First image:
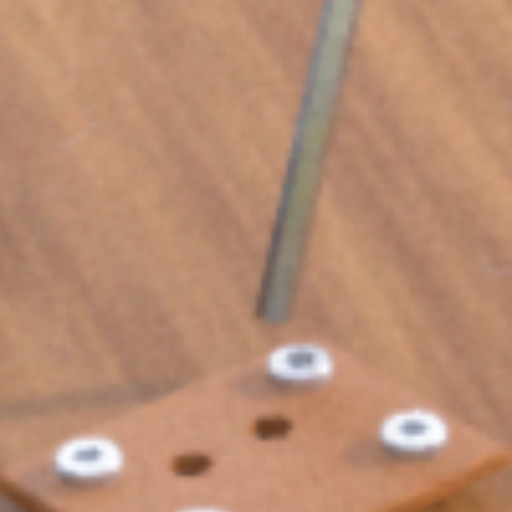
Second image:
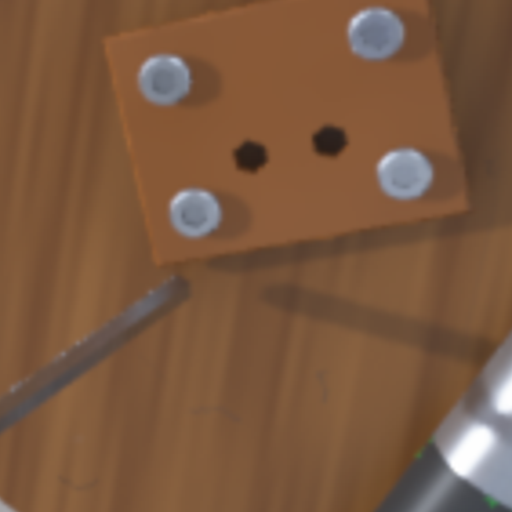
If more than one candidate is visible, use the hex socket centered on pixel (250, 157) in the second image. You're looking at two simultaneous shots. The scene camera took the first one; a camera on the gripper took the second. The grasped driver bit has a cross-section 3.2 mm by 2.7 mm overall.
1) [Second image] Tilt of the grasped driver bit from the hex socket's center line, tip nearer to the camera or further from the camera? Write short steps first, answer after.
Tip at (180, 287)
30 mm back along its center line: (33, 391)
If it were straight, that would be at (135, 378)
The difference has a component of 63.3 px further from the camera
At about 9.64 px/mm, that's 63.3 / 9.64 = 6.6 mm
Its back end leans asin(6.6 / 30) = 13° that way, so its tip points nearer to the camera
So: nearer
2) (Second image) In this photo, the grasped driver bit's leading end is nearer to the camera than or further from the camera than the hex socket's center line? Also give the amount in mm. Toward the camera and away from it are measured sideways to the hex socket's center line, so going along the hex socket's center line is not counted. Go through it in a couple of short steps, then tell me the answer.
The second image: tip at (180, 287), hex socket at (250, 157)
The first image: tip at (272, 319), hex socket at (270, 427)
Let g be the gap along the axis, d the offset away from the second image's camera, and s the offset to the right in the second image
s ≈ -0.5 mm
In the second image it looks 15.6 mm out along the axis: 0.25 g + 0.97 d = 15.6
In the first image it looks 8.8 mm out along the axis: 0.85 g + 0.52 d + 0.01 s = 8.8
Solving: g = 0.6 mm, d = 15.9 mm
So: 15.9 mm further
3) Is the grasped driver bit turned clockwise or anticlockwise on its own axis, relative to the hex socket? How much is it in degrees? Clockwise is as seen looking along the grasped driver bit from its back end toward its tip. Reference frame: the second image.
Hard to tell from this view: somewhere between 27 degrees clockwise and 2 degrees anticlockwise. I'd look again from closer, or from another side.
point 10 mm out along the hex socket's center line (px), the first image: (262, 320)
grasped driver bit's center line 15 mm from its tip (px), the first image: (310, 147)
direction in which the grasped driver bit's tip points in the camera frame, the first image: [-0.24, 0.93, 0.29]
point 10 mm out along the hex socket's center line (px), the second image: (239, 180)
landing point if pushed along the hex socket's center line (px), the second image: (181, 286)
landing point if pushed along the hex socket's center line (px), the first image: (273, 326)
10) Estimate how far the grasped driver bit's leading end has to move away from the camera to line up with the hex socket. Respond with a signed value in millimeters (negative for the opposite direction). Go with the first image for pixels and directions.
-16.0
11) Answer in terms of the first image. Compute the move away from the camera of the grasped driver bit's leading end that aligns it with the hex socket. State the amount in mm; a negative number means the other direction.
-16.0
